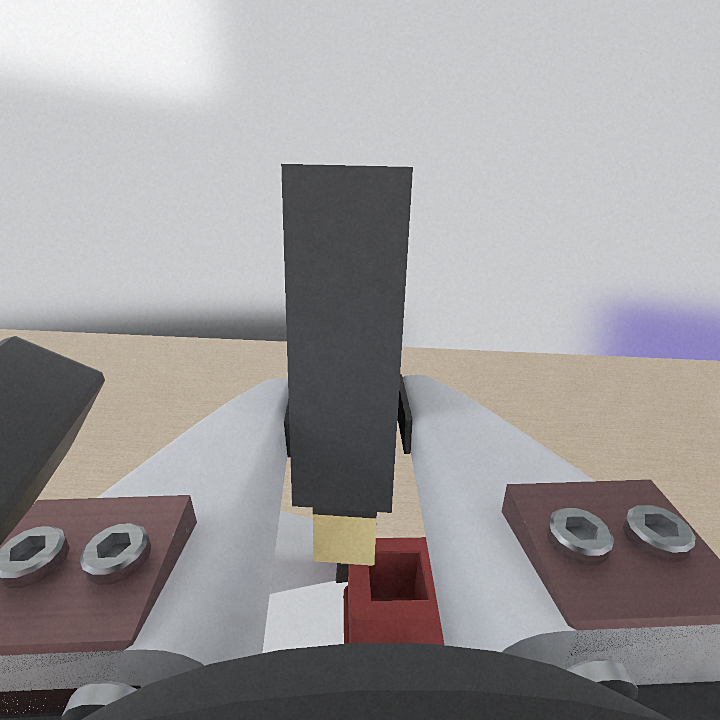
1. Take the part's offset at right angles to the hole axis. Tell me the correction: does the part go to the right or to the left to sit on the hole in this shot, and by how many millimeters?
To the right, 13.4 millimeters

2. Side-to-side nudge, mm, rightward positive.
13.4 mm

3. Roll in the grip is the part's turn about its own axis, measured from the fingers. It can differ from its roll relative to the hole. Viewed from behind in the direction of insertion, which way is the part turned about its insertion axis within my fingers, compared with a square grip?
Clockwise

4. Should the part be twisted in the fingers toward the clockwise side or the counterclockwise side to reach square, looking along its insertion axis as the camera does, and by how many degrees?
the counterclockwise side, 6 degrees

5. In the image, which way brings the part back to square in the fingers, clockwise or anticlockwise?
anticlockwise

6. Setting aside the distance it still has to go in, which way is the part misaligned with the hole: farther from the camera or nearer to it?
Nearer

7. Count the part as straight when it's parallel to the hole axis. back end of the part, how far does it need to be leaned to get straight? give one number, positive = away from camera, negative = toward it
-5°

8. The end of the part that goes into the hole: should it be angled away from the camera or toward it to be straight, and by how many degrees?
Away from the camera, 5°

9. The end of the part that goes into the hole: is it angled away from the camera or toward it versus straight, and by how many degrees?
Toward the camera, 5°

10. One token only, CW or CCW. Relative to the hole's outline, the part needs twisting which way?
CCW

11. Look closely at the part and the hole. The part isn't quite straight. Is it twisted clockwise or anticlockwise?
clockwise

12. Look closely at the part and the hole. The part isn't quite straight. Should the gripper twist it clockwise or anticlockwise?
anticlockwise
